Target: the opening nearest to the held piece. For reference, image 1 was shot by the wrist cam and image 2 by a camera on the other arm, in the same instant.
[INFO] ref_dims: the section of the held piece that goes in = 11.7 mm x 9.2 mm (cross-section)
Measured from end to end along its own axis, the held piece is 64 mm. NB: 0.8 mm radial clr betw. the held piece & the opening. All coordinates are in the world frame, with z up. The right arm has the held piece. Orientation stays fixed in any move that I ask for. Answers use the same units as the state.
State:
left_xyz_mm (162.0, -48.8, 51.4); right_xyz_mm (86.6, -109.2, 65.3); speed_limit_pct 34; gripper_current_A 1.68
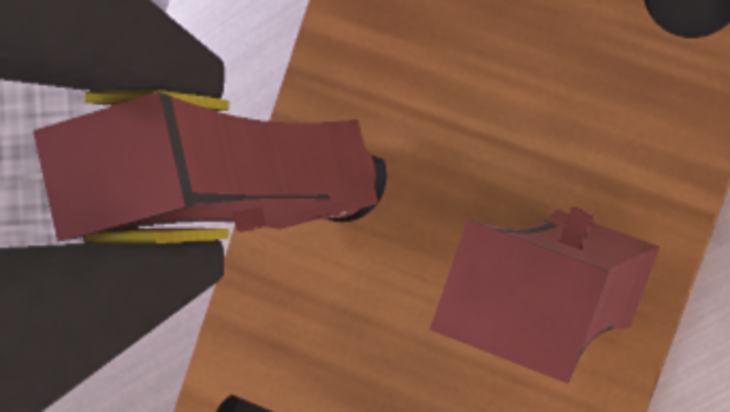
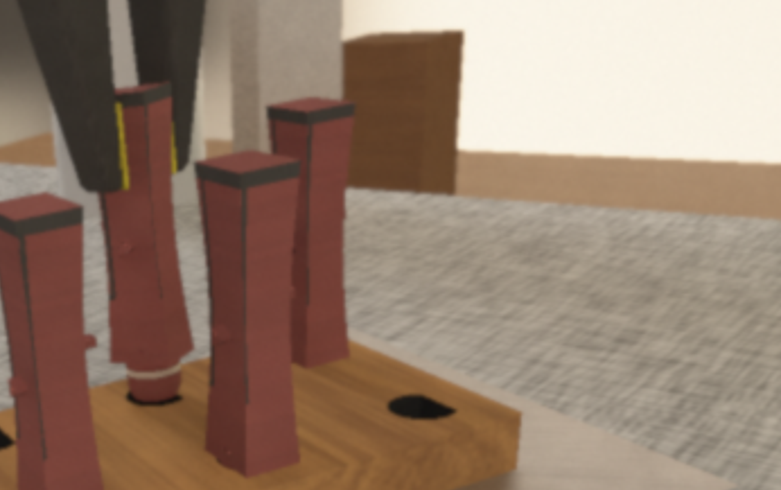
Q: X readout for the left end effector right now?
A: 162.0 mm
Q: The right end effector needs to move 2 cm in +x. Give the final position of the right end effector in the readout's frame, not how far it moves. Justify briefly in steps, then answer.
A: Now at (86.6, -109.2, 65.3)
Move by (20.0, 0.0, 0.0)
x: 86.6 + 20.0 = 106.6
y: -109.2 + 0.0 = -109.2
z: 65.3 + 0.0 = 65.3
=> (106.6, -109.2, 65.3)
